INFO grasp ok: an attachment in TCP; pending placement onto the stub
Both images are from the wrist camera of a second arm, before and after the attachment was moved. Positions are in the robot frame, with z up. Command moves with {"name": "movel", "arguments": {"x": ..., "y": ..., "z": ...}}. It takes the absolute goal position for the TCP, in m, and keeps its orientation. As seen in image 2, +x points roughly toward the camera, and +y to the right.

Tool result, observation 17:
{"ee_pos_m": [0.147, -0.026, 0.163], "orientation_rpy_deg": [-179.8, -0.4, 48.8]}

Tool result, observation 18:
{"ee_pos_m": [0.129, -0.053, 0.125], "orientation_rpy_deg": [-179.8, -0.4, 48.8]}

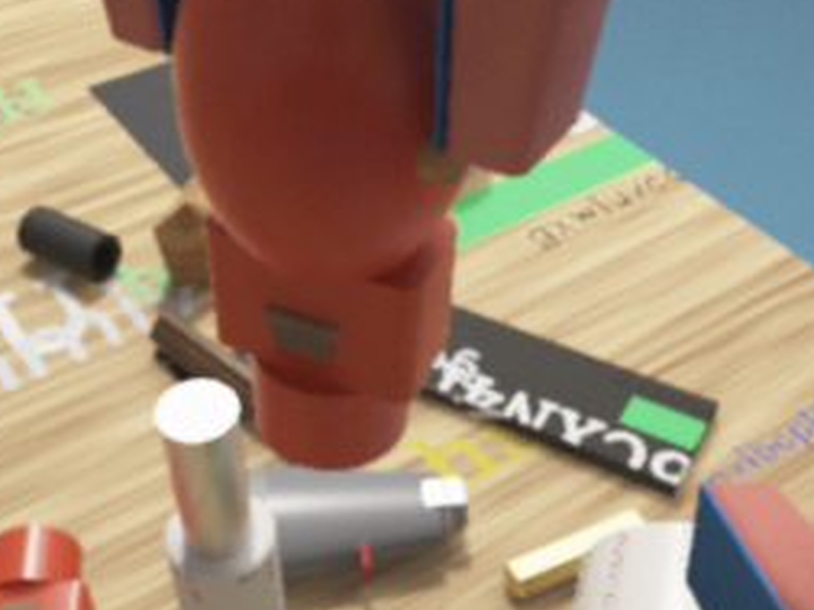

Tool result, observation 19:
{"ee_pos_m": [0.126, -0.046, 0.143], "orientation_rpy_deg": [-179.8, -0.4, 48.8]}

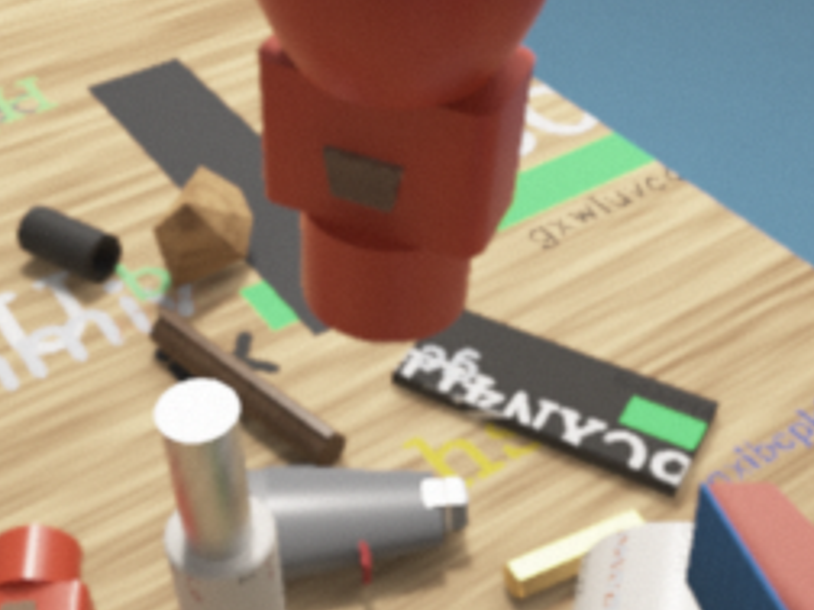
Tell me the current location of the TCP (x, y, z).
[0.126, -0.046, 0.143]

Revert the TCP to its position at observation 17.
{"name": "movel", "arguments": {"x": 0.147, "y": -0.026, "z": 0.163}}

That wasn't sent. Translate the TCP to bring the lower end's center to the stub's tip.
{"name": "movel", "arguments": {"x": 0.116, "y": -0.071, "z": 0.115}}
